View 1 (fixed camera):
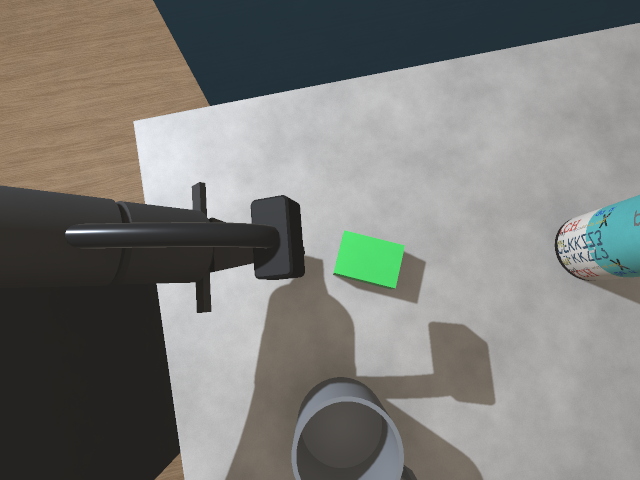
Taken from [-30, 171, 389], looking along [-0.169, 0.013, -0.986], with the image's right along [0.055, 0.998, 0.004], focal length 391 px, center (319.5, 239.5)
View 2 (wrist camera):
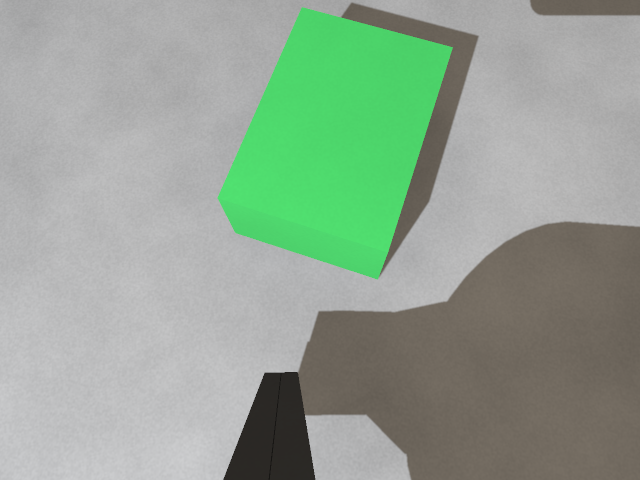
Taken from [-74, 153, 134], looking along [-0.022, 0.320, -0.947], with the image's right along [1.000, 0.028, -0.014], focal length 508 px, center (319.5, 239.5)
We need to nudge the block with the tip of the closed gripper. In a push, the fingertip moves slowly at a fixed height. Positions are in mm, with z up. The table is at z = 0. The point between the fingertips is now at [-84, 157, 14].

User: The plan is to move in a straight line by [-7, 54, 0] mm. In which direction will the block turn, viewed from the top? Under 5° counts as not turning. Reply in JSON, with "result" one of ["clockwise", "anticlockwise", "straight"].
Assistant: {"result": "clockwise"}

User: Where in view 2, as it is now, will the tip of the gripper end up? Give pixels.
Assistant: [265, 174]

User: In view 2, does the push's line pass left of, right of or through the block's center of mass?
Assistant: Left of it
